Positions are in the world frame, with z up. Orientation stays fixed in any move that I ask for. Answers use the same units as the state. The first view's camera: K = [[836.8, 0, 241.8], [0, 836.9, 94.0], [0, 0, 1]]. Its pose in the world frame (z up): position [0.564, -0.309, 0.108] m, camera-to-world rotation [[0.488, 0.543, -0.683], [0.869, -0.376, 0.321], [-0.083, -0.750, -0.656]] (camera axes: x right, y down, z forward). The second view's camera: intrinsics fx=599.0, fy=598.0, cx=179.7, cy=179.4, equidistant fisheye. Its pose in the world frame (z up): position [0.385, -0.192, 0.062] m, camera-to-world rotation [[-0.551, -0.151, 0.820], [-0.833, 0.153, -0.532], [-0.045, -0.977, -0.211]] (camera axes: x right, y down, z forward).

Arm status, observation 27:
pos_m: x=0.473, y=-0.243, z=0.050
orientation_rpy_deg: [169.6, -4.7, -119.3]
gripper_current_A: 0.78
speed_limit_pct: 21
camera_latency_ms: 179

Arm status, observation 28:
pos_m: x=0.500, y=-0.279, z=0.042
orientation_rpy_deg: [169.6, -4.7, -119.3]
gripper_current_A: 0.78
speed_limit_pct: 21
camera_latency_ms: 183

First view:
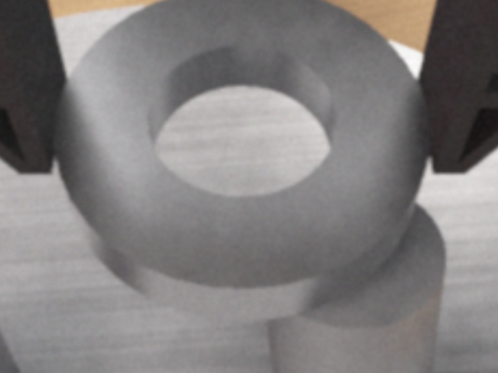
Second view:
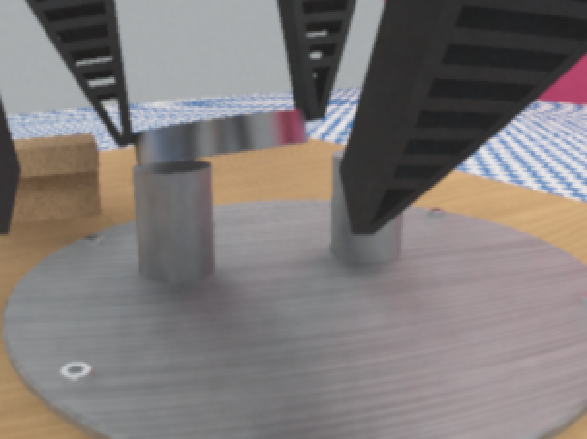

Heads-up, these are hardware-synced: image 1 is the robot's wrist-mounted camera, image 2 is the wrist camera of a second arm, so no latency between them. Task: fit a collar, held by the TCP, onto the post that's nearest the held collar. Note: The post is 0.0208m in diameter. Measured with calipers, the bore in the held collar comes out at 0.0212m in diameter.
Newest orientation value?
[169.6, -4.7, -119.3]
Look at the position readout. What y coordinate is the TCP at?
-0.279 m
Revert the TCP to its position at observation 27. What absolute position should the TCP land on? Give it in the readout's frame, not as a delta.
x=0.473, y=-0.243, z=0.050
